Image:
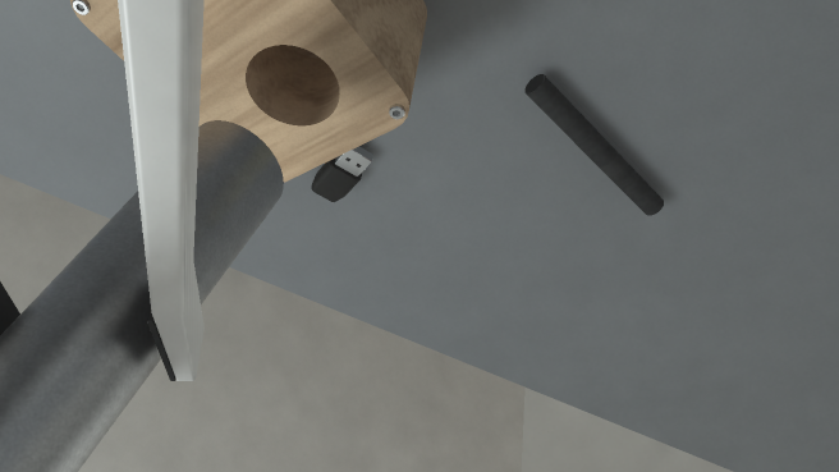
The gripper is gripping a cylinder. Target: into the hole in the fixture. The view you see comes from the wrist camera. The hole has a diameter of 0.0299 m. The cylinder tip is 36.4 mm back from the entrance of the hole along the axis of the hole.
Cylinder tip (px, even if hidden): (239, 163)
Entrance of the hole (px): (292, 87)
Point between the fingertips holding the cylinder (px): (97, 354)
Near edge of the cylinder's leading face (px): (250, 131)
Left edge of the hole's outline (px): (246, 68)
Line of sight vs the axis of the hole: 40.9 degrees
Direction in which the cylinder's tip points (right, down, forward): [0.40, -0.71, 0.57]
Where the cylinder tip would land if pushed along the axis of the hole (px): (270, 79)
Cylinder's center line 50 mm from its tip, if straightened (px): (186, 310)
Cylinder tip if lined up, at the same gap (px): (264, 172)
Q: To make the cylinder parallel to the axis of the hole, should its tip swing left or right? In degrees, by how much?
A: Left, 14.3 degrees
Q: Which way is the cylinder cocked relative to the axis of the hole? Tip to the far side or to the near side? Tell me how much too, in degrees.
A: Far side, 2.1 degrees
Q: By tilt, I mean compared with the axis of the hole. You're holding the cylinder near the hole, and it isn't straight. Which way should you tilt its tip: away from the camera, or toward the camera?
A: toward
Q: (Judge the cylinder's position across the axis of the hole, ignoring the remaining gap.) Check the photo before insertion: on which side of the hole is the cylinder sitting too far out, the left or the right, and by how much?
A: The left, 7 mm
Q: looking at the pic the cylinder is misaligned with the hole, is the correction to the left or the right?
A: to the right
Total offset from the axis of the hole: 7 mm
